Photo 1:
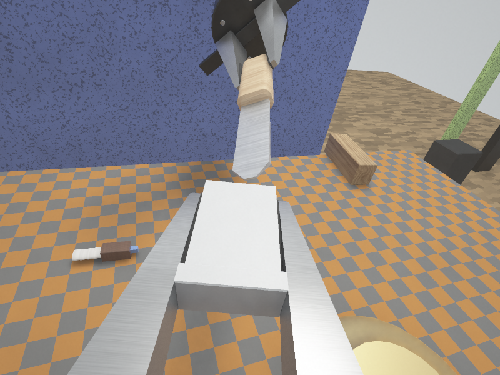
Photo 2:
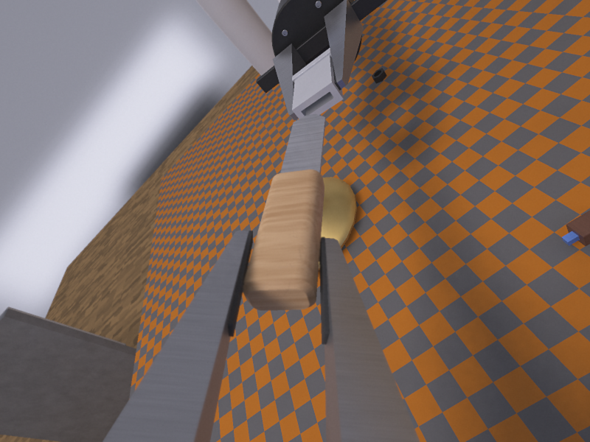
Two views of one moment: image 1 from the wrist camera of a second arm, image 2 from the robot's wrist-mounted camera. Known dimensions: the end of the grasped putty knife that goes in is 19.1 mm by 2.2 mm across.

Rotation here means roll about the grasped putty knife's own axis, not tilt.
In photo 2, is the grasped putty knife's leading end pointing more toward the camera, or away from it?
Away

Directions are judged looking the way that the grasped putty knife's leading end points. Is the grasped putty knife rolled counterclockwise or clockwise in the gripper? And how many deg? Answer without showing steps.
Counterclockwise, 17 degrees

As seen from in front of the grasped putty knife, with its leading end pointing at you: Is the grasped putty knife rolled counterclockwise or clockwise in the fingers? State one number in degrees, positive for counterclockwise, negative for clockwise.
-17
